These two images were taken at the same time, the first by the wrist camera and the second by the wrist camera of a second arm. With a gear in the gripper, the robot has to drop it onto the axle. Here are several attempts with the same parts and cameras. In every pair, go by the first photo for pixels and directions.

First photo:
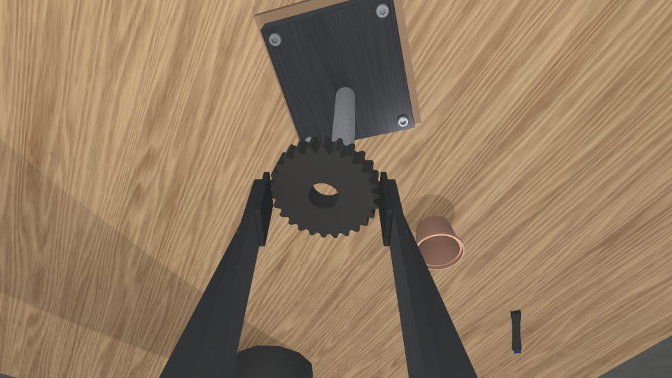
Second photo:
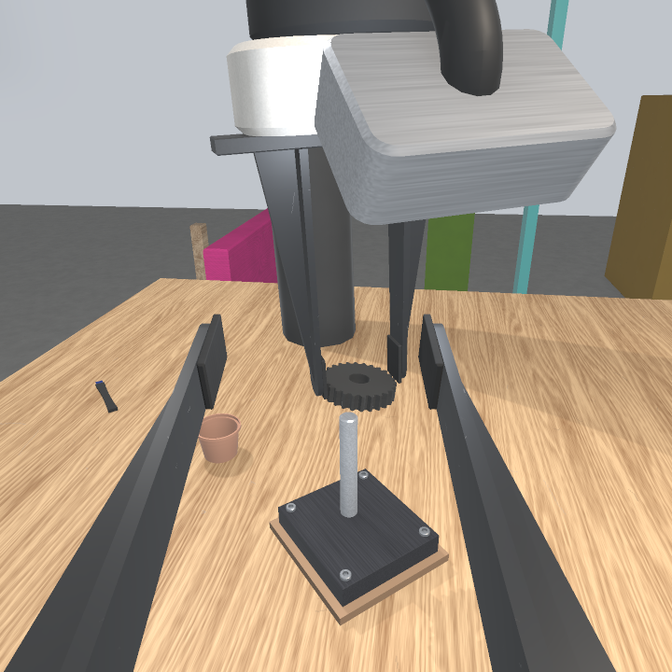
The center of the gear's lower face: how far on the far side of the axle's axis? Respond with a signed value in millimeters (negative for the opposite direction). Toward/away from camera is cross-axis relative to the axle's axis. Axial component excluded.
0.5
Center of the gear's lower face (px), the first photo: (327, 182)

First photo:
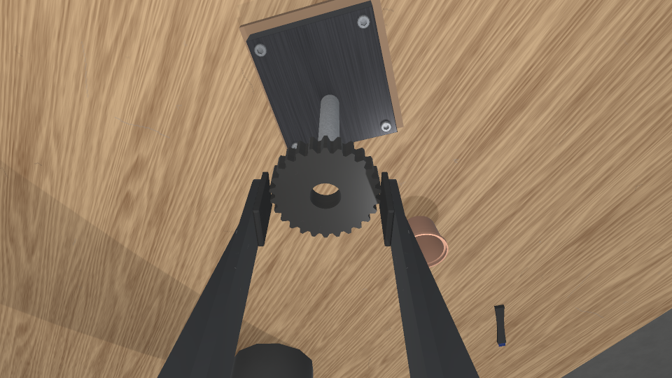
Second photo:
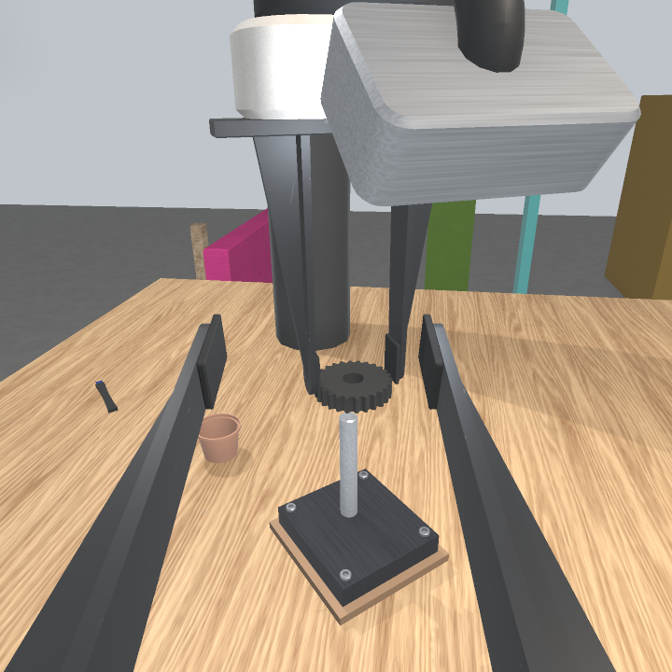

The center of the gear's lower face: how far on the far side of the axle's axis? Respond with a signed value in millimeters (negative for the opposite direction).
-5.7
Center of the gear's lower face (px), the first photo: (325, 182)

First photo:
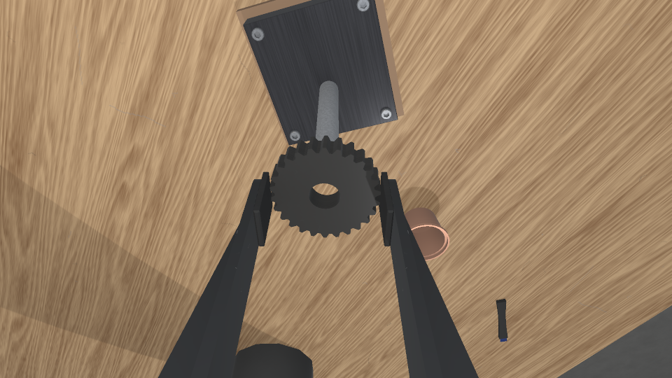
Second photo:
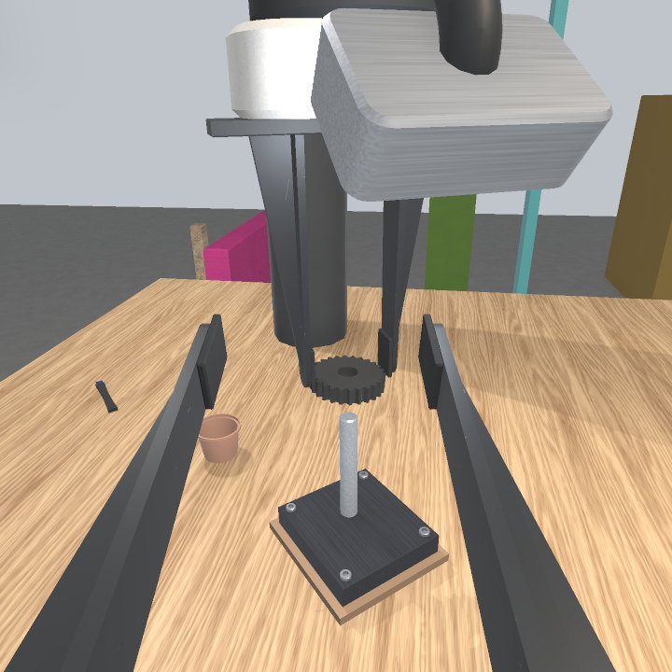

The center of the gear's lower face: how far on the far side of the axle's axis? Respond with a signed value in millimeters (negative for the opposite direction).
1.7
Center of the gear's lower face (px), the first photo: (326, 182)

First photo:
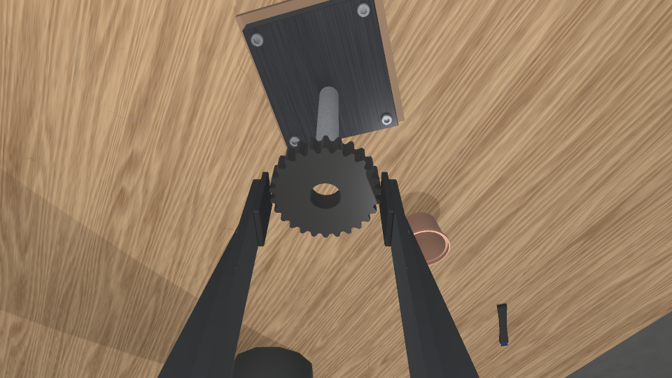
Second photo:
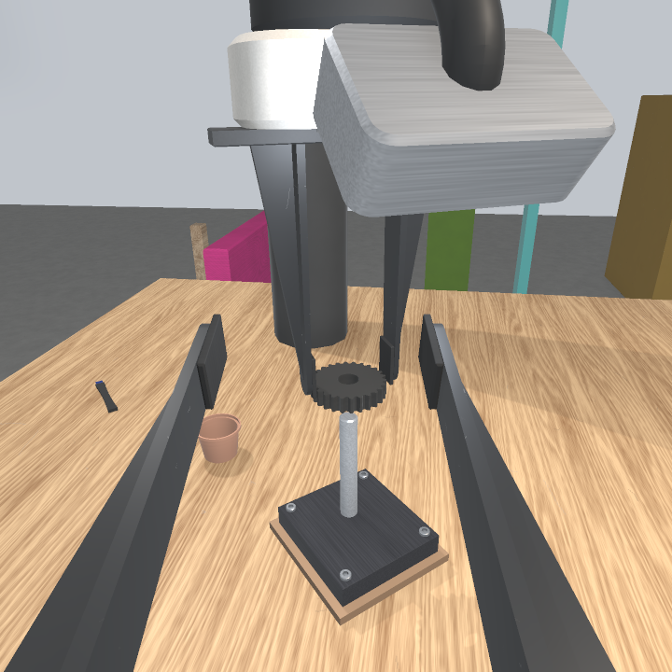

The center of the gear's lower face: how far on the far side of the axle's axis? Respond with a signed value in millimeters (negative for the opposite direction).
0.0
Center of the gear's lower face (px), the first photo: (325, 182)
